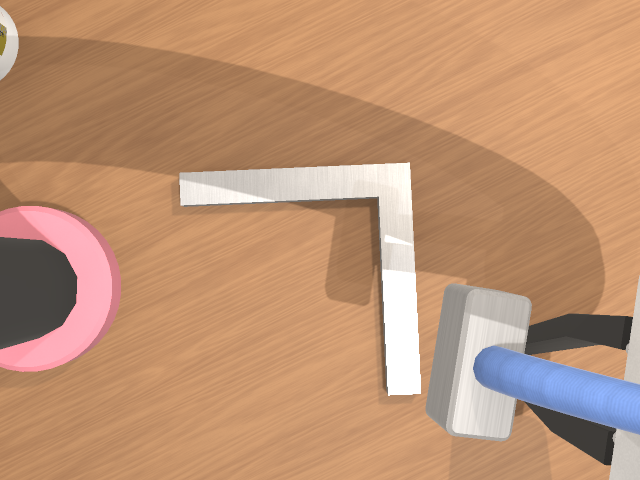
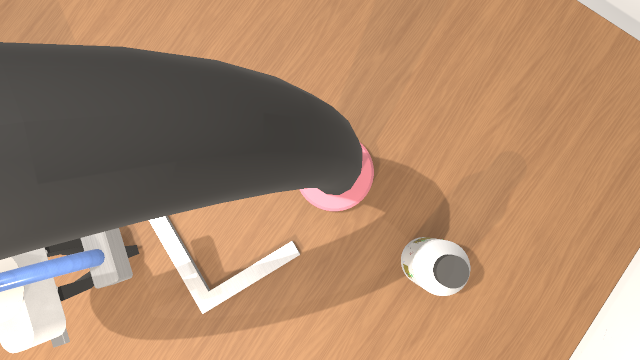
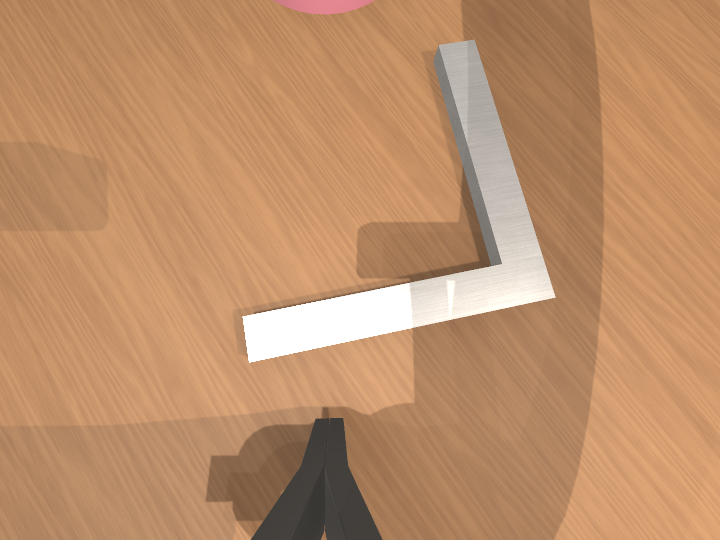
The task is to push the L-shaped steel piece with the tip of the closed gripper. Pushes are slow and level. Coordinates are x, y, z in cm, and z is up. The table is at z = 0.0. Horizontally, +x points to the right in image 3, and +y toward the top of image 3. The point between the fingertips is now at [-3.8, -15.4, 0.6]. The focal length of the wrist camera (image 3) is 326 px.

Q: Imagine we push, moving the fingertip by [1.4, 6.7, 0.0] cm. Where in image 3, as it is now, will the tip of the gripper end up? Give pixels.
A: [365, 276]

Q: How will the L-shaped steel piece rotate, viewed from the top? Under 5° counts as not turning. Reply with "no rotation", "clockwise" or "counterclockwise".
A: clockwise
